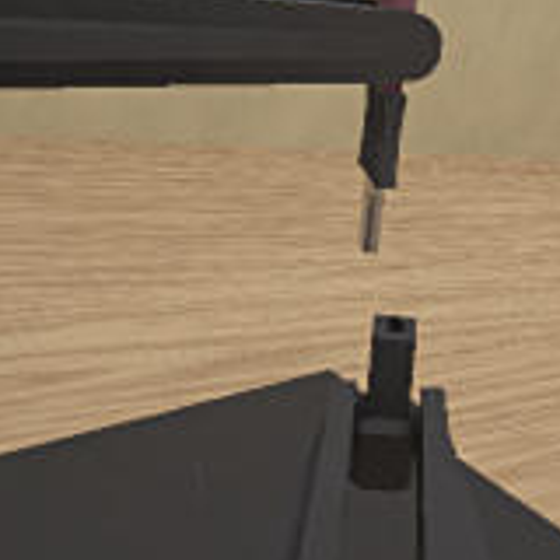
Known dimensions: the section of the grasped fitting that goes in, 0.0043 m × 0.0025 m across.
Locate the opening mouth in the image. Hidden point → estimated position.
(394, 325)
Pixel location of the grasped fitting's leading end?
(368, 247)
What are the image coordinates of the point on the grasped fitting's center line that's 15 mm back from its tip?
(378, 152)
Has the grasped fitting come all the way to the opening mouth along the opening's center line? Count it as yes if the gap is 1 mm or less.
No
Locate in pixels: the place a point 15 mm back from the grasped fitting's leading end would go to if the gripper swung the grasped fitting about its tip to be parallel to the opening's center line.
(376, 148)
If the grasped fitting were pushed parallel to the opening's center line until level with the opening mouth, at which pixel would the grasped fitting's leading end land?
(361, 322)
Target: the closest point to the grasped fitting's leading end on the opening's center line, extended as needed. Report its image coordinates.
(401, 250)
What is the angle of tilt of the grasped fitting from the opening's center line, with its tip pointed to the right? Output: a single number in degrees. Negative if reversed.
-1
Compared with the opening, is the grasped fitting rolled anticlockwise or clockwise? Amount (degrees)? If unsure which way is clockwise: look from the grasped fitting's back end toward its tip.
Can't tell exactly from this view: probably between 2° anticlockwise and 58° anticlockwise. A closer look or another angle would help.
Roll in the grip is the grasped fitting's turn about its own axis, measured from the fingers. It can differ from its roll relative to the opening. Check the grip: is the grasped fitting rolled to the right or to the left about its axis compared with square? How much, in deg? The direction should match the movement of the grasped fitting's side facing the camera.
Unclear from this view: somewhere between 31° left and 25° right. A closer look or another angle would help.
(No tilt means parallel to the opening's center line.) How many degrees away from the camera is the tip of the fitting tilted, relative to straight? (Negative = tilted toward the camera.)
7°
